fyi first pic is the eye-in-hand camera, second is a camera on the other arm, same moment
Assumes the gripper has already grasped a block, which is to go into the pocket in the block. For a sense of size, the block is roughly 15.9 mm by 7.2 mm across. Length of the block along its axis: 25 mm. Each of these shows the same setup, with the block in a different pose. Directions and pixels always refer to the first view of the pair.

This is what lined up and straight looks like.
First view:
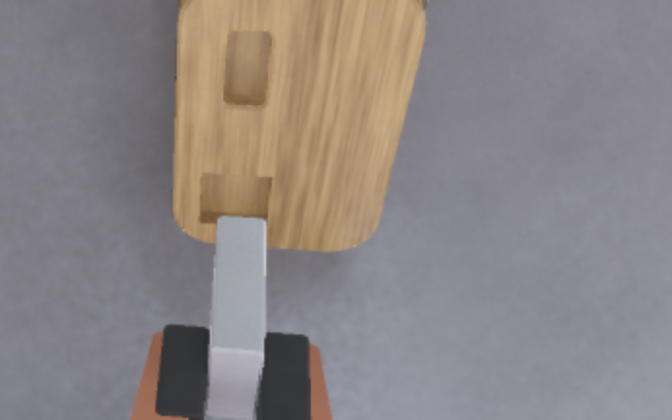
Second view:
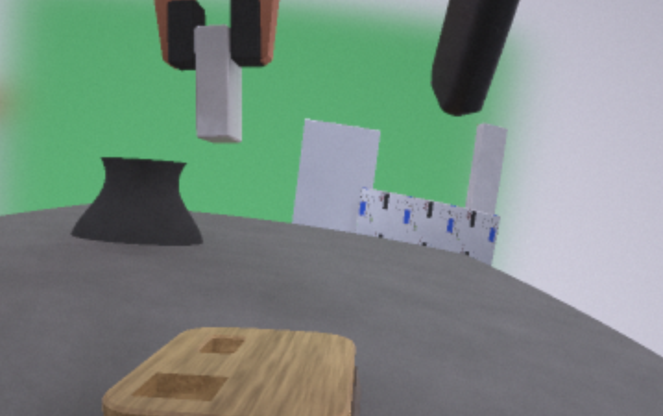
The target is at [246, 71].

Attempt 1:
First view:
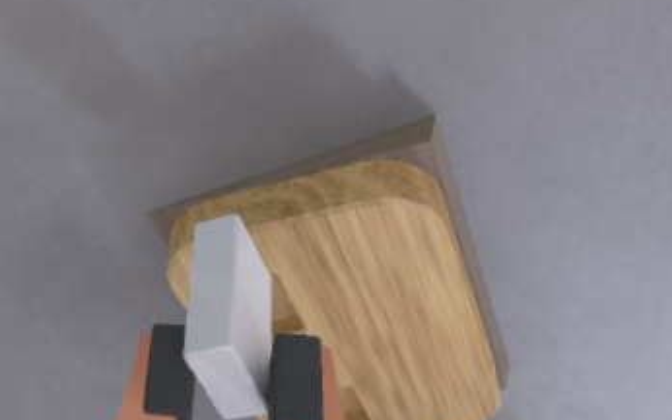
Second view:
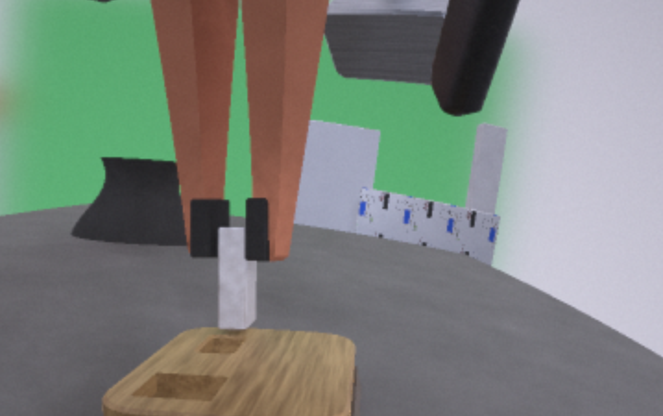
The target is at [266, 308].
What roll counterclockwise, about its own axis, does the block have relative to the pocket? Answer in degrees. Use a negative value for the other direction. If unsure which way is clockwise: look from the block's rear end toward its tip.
0
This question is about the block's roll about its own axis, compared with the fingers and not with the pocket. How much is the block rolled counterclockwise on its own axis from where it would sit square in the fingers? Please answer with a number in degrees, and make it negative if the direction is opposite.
24
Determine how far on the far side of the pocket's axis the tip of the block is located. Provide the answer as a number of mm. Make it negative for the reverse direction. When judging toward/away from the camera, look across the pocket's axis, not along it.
-15.7
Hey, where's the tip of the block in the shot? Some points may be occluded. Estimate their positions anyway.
[234, 251]
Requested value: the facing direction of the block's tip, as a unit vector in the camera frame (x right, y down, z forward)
[0.12, -0.72, 0.69]

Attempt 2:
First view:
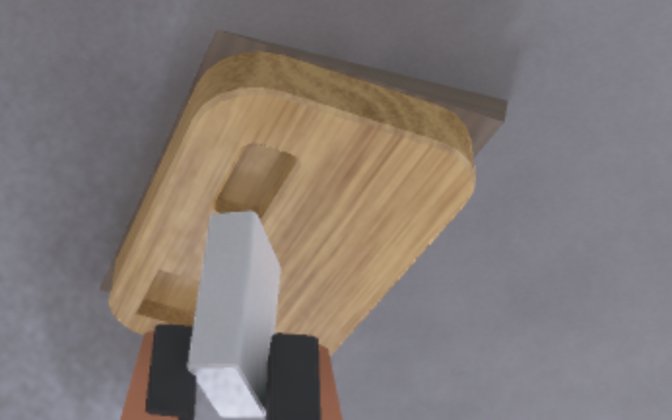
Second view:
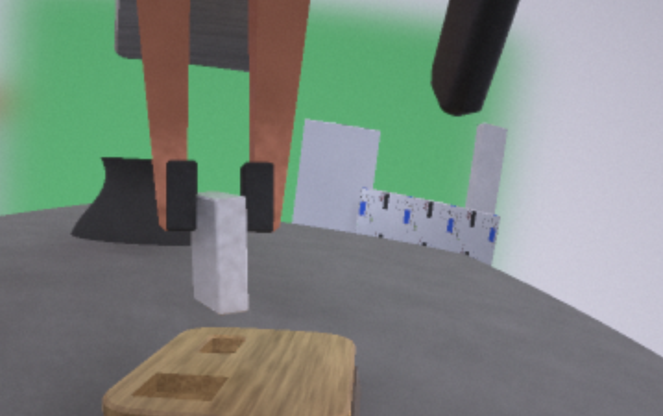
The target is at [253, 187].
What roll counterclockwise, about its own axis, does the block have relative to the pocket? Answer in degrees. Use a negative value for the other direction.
37
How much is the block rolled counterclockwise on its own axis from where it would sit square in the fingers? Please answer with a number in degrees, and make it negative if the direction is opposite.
20
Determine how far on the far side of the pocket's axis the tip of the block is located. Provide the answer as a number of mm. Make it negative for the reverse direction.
1.7
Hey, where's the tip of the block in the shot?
[246, 241]
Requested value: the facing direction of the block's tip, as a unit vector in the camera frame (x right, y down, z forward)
[0.17, -0.82, 0.54]

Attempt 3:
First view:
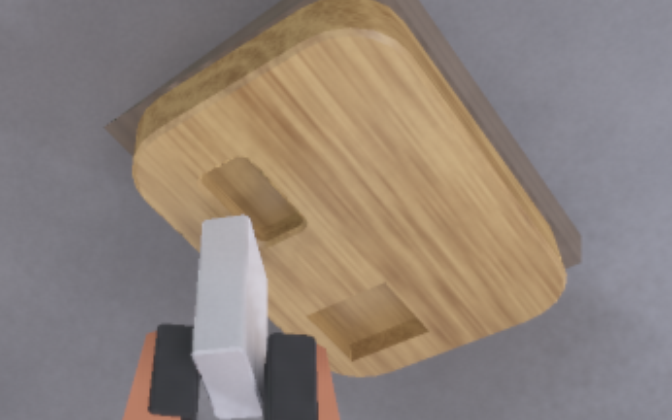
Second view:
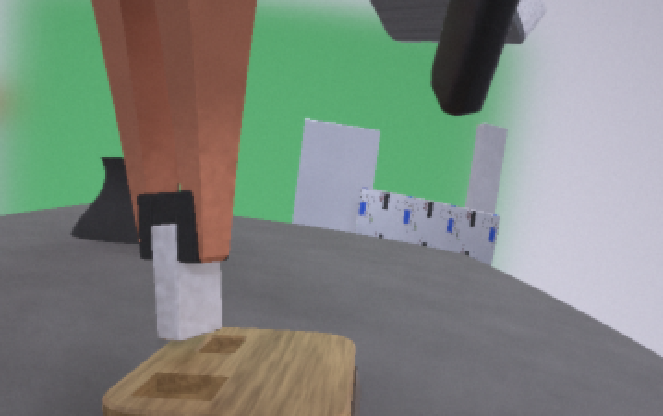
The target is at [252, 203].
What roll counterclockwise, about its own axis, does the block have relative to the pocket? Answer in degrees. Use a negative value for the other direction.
-24
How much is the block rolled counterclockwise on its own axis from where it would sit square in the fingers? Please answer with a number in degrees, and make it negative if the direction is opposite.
16
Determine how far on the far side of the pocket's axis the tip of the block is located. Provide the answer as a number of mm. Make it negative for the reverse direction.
7.2
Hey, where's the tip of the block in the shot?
[235, 251]
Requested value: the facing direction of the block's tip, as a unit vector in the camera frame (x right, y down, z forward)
[0.12, -0.72, 0.69]
